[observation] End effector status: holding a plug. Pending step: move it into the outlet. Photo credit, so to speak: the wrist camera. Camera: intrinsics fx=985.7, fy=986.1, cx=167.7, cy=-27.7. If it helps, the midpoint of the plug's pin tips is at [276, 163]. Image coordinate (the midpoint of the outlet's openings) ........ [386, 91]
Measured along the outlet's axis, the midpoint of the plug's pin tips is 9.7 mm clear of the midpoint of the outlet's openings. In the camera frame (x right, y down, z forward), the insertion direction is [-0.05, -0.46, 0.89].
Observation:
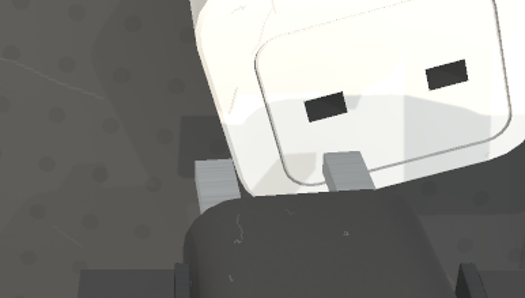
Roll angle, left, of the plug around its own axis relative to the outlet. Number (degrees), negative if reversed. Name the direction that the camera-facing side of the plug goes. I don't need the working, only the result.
-15
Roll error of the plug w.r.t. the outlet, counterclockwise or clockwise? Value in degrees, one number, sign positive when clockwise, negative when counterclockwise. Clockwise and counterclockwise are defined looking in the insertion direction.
15
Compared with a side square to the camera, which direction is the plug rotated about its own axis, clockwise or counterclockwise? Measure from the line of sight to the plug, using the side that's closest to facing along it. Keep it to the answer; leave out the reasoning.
Clockwise
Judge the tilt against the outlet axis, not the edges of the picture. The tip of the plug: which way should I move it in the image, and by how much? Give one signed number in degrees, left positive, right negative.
-2°
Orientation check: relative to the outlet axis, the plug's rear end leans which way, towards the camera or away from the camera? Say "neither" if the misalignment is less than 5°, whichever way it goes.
neither
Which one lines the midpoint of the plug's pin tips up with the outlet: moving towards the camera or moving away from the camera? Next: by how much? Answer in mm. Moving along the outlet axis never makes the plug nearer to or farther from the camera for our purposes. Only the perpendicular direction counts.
0.3 mm towards
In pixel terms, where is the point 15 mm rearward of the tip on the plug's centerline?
[294, 221]
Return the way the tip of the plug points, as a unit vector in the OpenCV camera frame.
[-0.08, -0.44, 0.90]
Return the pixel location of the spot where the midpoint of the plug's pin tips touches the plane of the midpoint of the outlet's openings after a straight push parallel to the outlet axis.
[268, 129]
